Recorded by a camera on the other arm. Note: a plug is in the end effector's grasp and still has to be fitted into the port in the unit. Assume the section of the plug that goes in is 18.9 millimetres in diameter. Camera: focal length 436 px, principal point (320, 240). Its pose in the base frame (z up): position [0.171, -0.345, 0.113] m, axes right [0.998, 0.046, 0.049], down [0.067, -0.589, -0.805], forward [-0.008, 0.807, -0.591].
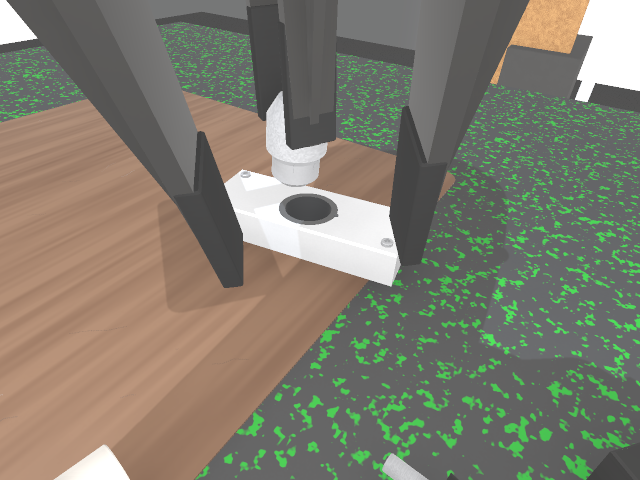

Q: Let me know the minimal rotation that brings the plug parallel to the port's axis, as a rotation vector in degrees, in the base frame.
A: [-4, -2, 0]

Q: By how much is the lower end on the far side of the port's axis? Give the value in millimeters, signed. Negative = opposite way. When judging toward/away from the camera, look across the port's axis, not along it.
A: +2.4

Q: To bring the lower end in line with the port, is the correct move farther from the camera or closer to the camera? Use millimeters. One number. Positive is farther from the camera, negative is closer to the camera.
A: -2.4

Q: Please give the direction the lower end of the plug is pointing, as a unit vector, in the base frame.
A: [-0.04, 0.08, -1.00]

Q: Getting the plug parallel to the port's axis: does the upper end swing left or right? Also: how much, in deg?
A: 2° left

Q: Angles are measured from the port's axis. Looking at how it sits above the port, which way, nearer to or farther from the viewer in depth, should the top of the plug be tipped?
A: Away from the viewer

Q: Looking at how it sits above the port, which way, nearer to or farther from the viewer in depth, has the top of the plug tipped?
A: Toward the viewer

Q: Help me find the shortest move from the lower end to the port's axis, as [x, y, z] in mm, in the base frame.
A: [6.0, -2.0, 0.0]

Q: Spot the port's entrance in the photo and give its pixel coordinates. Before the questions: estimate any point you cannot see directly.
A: (308, 208)

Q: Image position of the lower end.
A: (294, 178)

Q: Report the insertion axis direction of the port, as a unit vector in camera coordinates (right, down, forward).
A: [-0.05, 0.81, 0.59]

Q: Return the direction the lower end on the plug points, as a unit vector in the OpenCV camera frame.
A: [-0.08, 0.75, 0.65]

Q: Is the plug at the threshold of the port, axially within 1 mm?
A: no

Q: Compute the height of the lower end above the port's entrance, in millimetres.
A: 12.8

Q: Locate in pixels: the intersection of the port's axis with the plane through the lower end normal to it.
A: (309, 181)

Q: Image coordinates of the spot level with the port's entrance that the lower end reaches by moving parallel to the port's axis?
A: (294, 204)
